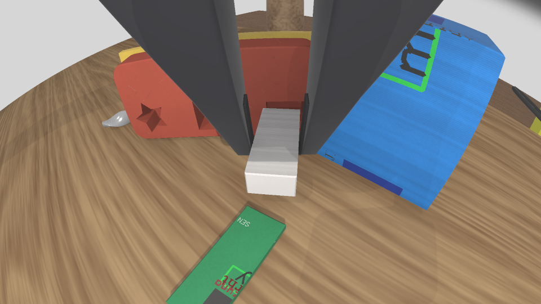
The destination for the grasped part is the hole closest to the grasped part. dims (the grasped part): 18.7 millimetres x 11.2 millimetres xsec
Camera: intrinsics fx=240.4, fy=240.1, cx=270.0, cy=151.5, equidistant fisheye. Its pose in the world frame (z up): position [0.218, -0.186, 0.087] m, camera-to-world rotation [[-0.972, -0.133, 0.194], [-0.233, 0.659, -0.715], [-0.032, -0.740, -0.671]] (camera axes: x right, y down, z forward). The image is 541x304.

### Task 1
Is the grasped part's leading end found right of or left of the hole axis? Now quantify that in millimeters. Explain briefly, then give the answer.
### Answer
Leading end at (281, 117), hole at (285, 111)
Gap along the axis ≈ 3.7 mm
Pushed straight in, it lands at (281, 113)
Its miss has a component of 4.2 px left
Scale that way ≈ 1.91 px/mm
Offset = 4.2 / 1.91 = 2.2 mm
=> 2.2 mm left
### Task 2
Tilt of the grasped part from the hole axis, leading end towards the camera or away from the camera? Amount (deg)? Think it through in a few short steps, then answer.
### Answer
If it were straight, the grasped part would be seen about 34° from end-on
It's seen about 32° from end-on
Its rear end leans 34 - 32 = 2° towards the camera, so its leading end points away from the camera
=> 2 deg away
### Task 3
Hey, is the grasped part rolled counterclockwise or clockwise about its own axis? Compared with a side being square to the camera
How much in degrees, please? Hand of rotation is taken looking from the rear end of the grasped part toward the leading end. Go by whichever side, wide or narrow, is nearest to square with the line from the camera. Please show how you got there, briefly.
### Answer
Across its leading end, its midline runs from (264, 116) to (298, 118)
Square to the camera, that would run from (264, 115) to (298, 120)
So it's rolled about 7° counterclockwise
=> 7 deg counterclockwise
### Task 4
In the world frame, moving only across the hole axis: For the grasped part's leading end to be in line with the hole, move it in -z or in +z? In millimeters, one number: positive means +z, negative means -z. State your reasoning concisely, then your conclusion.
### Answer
Move right ≈ 2.2 mm, along [-0.97, -0.22, 0.05]
Move away from the camera ≈ -1.2 mm, along [-0.05, -0.01, -1.00]
z: 2.2 × 0.05 + -1.2 × -1.0 = 1.3 mm
=> 1.3
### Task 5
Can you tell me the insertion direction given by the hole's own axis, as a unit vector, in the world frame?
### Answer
[0.22, -0.97, 0.00]
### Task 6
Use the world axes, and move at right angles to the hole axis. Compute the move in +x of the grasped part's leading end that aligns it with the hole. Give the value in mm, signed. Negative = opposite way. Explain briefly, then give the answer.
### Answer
Move right ≈ 2.2 mm, along [-0.97, -0.22, 0.05]
Move away from the camera ≈ -1.2 mm, along [-0.05, -0.01, -1.00]
x: 2.2 × -0.97 + -1.2 × -0.05 = -2.1 mm
=> -2.1
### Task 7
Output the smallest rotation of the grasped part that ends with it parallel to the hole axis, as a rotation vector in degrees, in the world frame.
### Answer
[-2, 0, 6]
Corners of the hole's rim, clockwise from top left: (265, 101), (304, 101), (303, 121), (266, 121)
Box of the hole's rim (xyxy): [265, 101, 304, 121]
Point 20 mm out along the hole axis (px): (287, 135)
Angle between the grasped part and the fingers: 69 deg
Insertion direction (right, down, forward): [0.01, -0.67, 0.74]
